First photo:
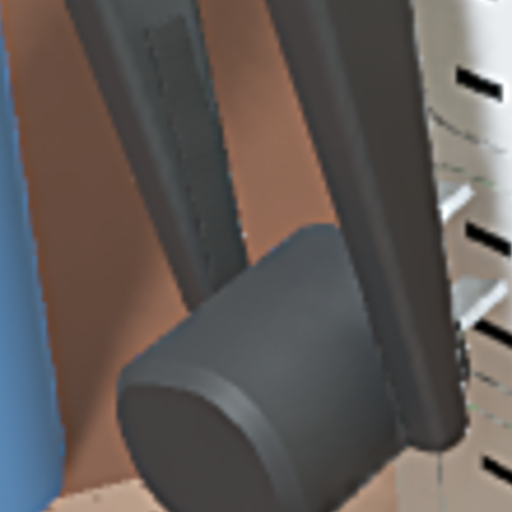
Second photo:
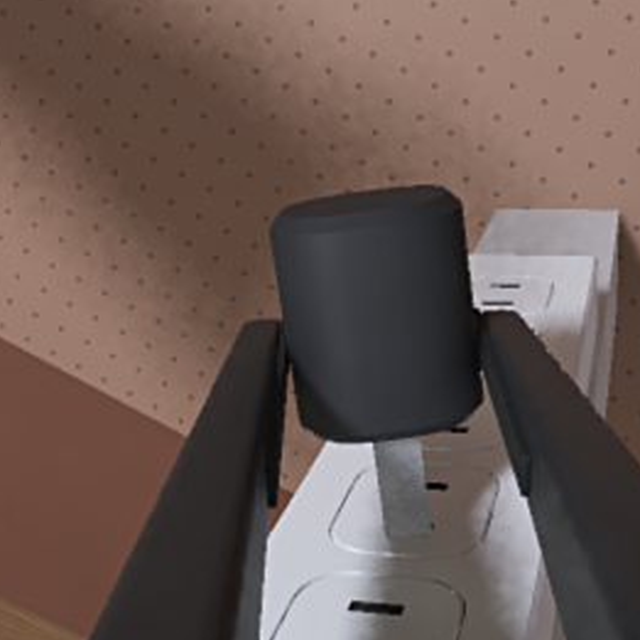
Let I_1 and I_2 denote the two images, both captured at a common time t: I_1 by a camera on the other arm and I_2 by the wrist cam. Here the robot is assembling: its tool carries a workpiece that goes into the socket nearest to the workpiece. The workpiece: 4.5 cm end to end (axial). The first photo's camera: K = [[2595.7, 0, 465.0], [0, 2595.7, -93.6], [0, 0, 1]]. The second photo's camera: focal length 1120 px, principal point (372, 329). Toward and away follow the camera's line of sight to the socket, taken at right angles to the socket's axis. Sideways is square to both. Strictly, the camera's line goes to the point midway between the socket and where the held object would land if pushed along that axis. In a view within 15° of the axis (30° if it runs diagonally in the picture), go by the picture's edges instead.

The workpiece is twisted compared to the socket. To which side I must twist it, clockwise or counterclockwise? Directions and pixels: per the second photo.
Clockwise

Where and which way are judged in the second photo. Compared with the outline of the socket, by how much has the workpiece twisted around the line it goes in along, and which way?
Anticlockwise, 15°.

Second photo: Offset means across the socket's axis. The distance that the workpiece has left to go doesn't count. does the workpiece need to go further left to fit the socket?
no

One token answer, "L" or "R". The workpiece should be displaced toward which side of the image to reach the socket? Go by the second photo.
R

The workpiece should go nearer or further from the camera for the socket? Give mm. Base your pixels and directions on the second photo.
Further, 8.1 mm.

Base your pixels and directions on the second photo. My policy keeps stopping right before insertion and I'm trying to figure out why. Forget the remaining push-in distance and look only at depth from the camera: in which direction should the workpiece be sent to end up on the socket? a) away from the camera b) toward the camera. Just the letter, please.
a

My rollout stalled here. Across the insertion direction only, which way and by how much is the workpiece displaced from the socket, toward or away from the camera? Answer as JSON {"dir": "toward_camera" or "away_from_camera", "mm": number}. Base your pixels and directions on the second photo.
{"dir": "toward_camera", "mm": 8.1}

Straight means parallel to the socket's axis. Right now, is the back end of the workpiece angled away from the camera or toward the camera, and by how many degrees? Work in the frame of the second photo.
Away from the camera, 6 degrees

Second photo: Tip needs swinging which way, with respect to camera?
Away from the camera.

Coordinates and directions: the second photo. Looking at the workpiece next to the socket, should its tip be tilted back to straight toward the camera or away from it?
Its tip should be tilted back away from the camera.

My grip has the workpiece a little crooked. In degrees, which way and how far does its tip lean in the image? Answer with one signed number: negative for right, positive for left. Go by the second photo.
-5°

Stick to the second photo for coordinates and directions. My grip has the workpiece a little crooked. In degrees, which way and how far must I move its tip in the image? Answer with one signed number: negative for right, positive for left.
5°
